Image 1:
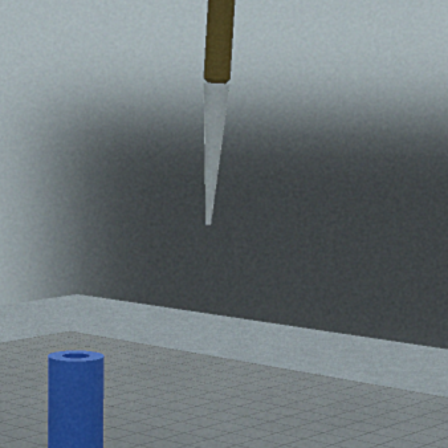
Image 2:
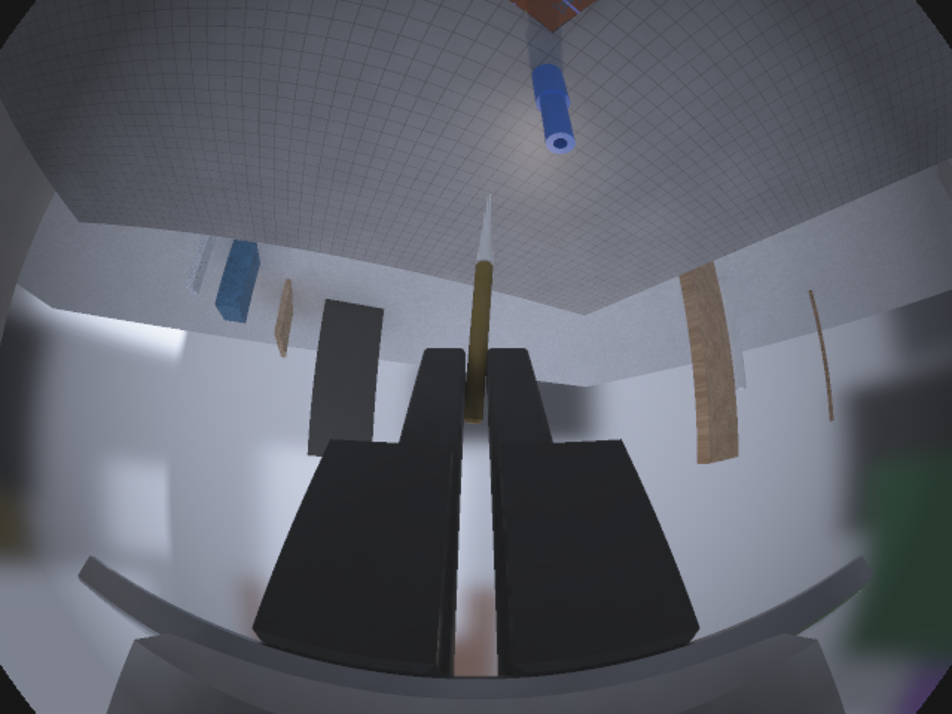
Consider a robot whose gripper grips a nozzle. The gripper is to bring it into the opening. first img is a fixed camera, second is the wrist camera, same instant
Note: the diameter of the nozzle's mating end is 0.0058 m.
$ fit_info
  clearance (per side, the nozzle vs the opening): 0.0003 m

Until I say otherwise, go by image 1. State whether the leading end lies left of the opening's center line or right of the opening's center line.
right
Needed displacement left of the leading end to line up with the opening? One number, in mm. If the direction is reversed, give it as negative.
29.8
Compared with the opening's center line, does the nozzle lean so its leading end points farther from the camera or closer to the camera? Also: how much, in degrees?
farther, 1 deg
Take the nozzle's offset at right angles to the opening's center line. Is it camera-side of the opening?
Yes.
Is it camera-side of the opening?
Yes.
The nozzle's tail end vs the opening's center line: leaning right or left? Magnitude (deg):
right, 2 deg
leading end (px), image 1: (208, 224)
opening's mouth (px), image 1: (75, 355)
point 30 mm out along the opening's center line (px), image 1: (76, 226)
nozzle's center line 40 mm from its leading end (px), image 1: (219, 42)
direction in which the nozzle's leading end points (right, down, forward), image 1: [-0.05, 0.99, 0.16]
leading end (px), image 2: (489, 194)
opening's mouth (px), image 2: (560, 143)
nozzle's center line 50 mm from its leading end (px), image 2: (480, 315)
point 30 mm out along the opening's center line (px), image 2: (568, 193)
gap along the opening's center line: 31.3 mm
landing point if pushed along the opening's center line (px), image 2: (490, 142)
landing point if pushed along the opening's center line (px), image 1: (205, 362)
